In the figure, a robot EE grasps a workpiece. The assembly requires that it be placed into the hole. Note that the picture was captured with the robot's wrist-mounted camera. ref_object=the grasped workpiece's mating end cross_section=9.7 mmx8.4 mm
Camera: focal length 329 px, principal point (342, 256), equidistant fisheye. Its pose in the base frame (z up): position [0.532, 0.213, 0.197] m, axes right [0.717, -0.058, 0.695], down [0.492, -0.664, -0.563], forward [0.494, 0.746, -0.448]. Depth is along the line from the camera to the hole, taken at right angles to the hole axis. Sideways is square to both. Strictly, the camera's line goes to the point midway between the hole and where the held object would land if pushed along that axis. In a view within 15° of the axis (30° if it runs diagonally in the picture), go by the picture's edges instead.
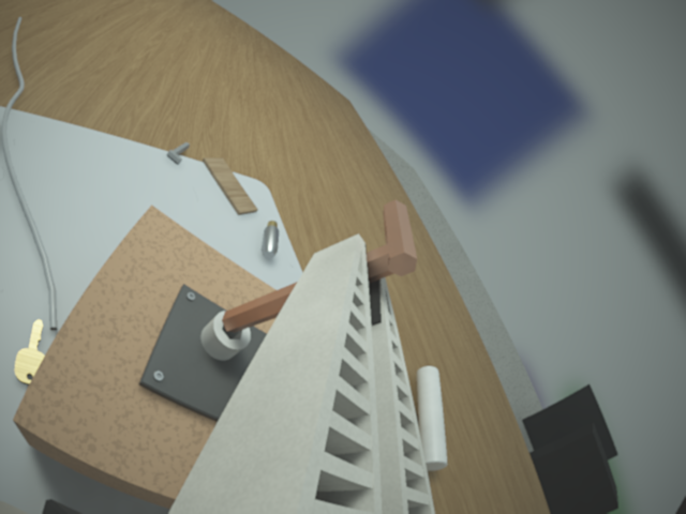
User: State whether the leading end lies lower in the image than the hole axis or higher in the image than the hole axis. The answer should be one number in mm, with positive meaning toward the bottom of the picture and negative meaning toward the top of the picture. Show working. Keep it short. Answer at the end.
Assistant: Leading end at (229, 322), hole at (232, 329)
Gap along the axis ≈ 1.2 mm
Pushed straight in, it lands at (227, 323)
Its miss has a component of 7.6 px toward the top of the picture
Scale that way ≈ 2.41 px/mm
Offset = 7.6 / 2.41 = 3.2 mm
Answer: -3.2

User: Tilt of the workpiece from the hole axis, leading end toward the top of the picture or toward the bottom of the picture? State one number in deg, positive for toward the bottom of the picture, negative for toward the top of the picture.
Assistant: -15

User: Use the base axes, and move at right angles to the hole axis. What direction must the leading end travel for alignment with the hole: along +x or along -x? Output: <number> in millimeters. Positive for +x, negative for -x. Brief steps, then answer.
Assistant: Move toward the bottom of the picture ≈ 3.2 mm, along [0.87, -0.49, 0.00]
Move to the far side ≈ -0.3 mm, along [0.49, 0.87, 0.00]
x: 3.2 × 0.87 + -0.3 × 0.49 = 2.6 mm
Answer: 2.6

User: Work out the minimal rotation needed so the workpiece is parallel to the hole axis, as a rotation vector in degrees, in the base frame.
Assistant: [-4, -15, 0]

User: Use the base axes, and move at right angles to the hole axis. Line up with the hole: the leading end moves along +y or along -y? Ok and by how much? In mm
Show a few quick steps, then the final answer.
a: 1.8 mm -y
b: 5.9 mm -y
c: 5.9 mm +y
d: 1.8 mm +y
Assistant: Move toward the bottom of the picture ≈ 3.2 mm, along [0.87, -0.49, 0.00]
Move to the far side ≈ -0.3 mm, along [0.49, 0.87, 0.00]
y: 3.2 × -0.49 + -0.3 × 0.87 = -1.8 mm
Answer: a

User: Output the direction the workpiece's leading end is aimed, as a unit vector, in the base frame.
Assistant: [-0.26, 0.07, -0.96]

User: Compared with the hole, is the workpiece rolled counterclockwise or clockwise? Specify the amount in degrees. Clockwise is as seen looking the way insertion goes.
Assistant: 1° clockwise

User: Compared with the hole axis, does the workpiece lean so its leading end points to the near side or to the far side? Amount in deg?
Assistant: 4° to the near side

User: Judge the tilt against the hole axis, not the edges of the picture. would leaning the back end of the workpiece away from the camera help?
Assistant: no
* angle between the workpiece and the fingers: 90°
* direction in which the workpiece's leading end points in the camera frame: [-0.86, 0.37, 0.35]
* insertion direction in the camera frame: [-0.69, 0.56, 0.45]
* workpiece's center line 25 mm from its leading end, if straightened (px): (261, 292)
